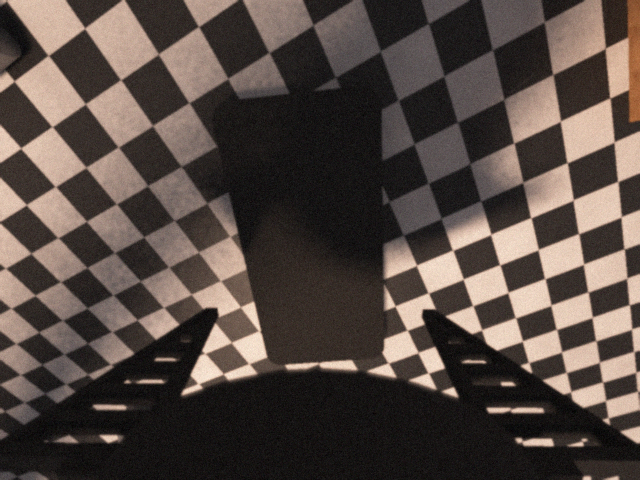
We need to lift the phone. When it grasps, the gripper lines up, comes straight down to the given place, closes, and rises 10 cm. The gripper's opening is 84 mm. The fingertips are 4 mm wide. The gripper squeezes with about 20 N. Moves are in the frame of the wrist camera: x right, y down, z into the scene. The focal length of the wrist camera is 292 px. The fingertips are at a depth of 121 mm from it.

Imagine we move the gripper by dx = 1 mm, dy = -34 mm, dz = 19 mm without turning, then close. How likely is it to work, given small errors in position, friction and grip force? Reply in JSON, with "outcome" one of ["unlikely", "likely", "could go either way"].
{"outcome": "could go either way"}
